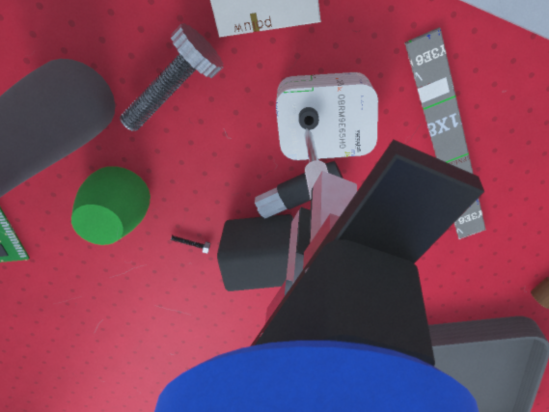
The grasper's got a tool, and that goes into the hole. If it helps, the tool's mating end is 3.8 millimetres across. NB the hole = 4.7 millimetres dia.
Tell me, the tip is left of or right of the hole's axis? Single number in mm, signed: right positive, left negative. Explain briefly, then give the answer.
Tip at [306, 127], hole at [308, 120]
Gap along the axis ≈ 7.7 mm
Pushed straight in, it lands at [306, 121]
Its miss has a component of 2.8 px left
Scale that way ≈ 2.18 px/mm
Offset = 2.8 / 2.18 = 1.3 mm
So: -1.3
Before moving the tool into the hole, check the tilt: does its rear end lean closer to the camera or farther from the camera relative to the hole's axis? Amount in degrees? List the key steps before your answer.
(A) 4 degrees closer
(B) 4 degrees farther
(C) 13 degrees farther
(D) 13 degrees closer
If it were straight, the tool would be seen about 21° from end-on
It's seen about 34° from end-on
Its rear end leans 34 - 21 = 13° farther from the camera, so its tip points closer to the camera
So: C
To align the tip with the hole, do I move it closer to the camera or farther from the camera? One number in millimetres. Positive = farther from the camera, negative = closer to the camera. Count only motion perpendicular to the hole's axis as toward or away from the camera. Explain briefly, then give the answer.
Tip at [306, 127], hole at [308, 120]
Gap along the axis ≈ 7.7 mm
Pushed straight in, it lands at [306, 121]
Its miss has a component of 1.0 px farther from the camera
Scale that way ≈ 2.12 px/mm
Offset = 1.0 / 2.12 = 0.5 mm
So: -0.5
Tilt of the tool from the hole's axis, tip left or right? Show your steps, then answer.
Tip at [306, 127]
30 mm back along its center line: [316, 170]
If it were straight, that would be at [309, 156]
The difference has a component of 5.6 px right
At about 2.56 px/mm, that's 5.6 / 2.56 = 2.2 mm
Its rear end leans asin(2.2 / 30) = 4° that way, so its tip points left
So: Left
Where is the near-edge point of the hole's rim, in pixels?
[308, 115]
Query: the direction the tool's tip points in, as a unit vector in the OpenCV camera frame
[-0.15, -0.72, 0.67]
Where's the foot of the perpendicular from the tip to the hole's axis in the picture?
[309, 126]
